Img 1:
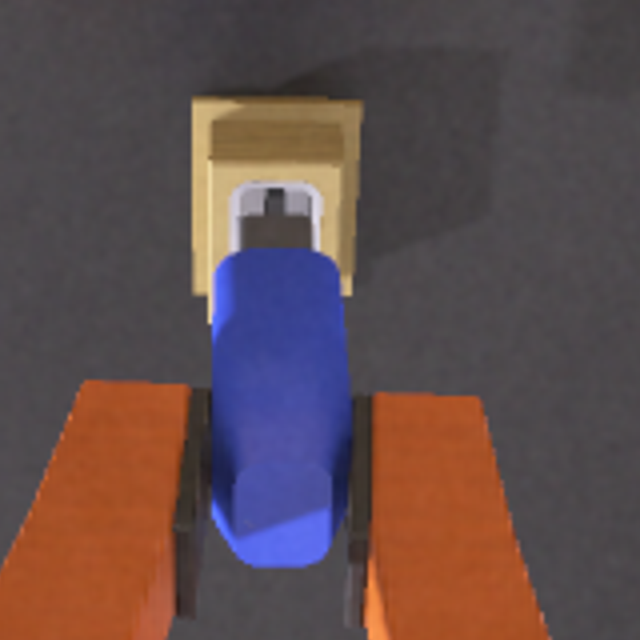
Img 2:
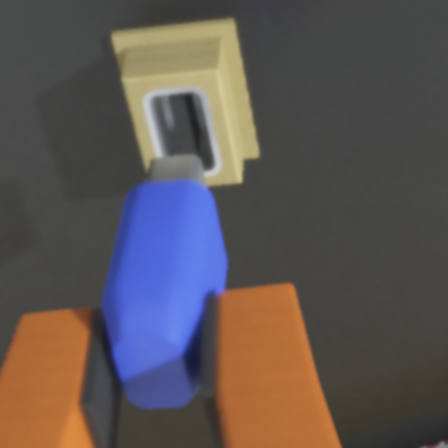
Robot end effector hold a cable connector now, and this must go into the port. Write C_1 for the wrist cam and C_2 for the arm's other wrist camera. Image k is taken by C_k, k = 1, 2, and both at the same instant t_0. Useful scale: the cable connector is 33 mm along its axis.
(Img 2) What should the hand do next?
Move the cable connector 1 mm left and 3 mm toward the camera. Then guide it straight in.
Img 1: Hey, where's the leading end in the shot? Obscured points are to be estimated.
(274, 271)
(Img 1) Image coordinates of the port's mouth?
(274, 247)
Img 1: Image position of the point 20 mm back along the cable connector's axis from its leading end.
(279, 409)
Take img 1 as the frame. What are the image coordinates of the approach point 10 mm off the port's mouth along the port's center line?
(275, 304)
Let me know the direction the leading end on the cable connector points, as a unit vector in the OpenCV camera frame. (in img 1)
[-0.07, -0.56, 0.83]
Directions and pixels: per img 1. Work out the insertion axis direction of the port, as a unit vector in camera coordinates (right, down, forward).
[-0.05, -0.53, 0.85]
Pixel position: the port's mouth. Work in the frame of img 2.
(183, 134)
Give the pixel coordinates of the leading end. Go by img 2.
(183, 195)
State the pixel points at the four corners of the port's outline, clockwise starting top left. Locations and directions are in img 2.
(147, 96), (199, 90), (217, 170), (167, 175)
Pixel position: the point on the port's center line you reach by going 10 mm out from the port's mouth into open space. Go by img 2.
(177, 179)
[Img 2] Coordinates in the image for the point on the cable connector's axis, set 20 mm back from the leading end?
(166, 296)
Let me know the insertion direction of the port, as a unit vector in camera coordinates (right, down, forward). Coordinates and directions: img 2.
[0.05, -0.62, 0.78]
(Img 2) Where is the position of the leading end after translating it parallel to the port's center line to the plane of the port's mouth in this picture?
(188, 153)
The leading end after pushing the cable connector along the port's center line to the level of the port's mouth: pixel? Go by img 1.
(274, 218)
